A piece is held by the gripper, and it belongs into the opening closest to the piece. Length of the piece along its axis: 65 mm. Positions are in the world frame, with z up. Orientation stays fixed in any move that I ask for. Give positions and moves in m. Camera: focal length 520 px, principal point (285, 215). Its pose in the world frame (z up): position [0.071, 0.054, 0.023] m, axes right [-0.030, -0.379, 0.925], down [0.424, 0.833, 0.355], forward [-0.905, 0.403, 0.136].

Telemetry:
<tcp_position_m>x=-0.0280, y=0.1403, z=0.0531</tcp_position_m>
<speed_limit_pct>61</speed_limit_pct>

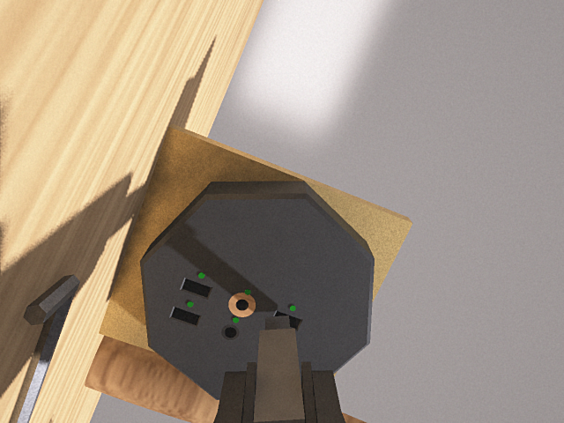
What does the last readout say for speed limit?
61%
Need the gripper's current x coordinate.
-0.0280
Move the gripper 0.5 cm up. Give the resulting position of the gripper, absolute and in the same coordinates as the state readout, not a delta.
x=-0.0280, y=0.1403, z=0.0581
